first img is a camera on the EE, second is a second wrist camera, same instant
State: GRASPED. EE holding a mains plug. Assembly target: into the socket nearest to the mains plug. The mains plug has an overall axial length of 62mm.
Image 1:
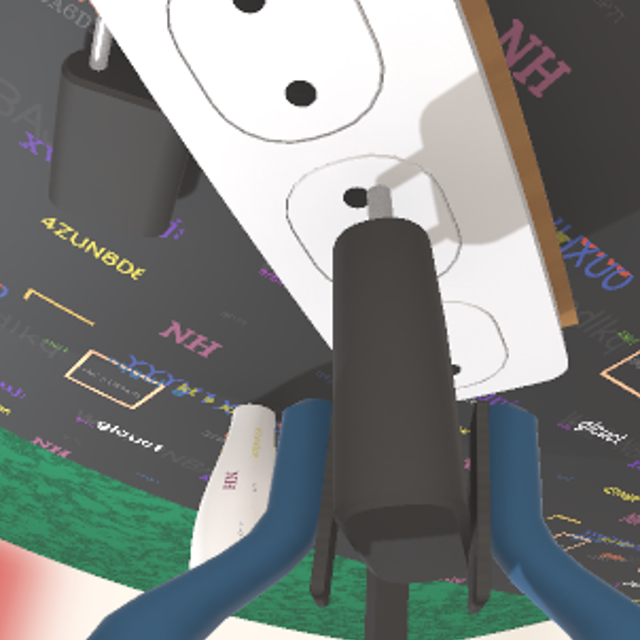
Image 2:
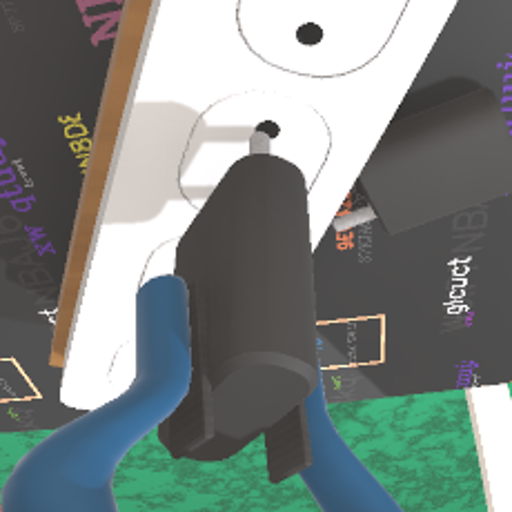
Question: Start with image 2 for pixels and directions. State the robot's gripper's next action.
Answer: Tilt the mains plug's tail end 3 deg right, pivoting on its tip. Turn it 10 deg counterclockwise, as seen from its tail end. Shift the mains plug 3 mm right. Then guide it straight in.
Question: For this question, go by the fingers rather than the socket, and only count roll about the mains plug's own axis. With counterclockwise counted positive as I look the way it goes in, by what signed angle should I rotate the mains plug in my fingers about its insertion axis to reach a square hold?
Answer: -10°
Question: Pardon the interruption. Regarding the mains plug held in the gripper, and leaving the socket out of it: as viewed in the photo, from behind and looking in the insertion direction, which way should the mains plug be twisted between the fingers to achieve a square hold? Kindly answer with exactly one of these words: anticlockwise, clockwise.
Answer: clockwise
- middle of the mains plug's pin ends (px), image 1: (388, 228)
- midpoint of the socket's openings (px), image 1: (375, 231)
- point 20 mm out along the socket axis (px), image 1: (374, 313)
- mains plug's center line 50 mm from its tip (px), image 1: (407, 470)
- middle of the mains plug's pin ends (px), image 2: (238, 168)
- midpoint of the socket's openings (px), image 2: (253, 162)
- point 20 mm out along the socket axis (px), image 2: (259, 227)
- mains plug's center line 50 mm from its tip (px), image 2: (234, 356)
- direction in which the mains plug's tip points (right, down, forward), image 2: [0.11, -0.82, 0.56]
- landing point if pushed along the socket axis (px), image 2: (238, 163)
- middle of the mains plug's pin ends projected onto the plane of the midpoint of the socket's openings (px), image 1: (388, 223)
